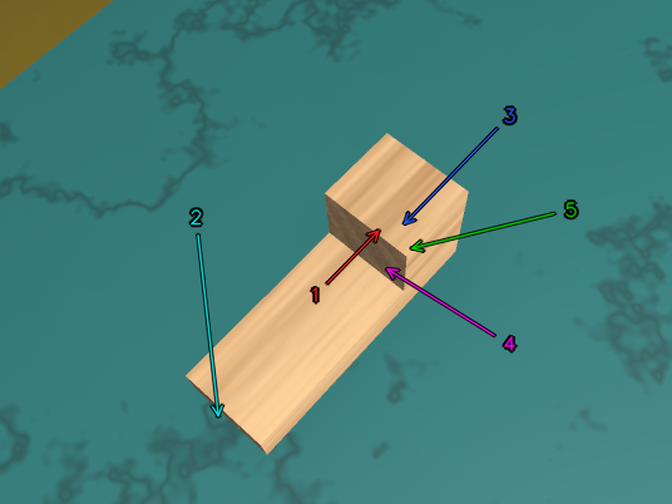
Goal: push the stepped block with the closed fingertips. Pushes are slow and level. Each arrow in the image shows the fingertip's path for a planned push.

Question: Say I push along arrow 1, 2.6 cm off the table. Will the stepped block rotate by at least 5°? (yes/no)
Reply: no
